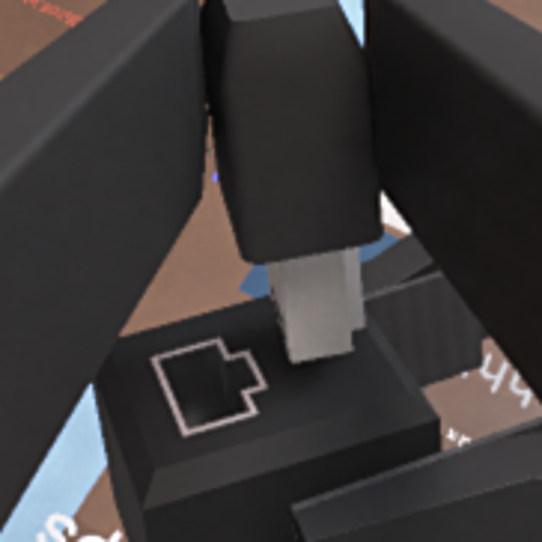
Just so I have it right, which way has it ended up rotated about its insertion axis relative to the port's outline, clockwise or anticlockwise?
Clockwise

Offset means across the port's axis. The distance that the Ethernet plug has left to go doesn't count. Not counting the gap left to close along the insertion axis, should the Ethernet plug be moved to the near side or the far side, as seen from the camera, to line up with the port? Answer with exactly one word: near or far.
near

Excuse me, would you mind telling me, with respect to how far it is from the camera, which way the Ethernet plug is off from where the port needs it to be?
Too far from the camera

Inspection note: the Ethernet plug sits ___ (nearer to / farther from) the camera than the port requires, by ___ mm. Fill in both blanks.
Farther from, 4 mm

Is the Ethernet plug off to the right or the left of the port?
It's off to the right.

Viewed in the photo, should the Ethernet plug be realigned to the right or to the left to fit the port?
Left
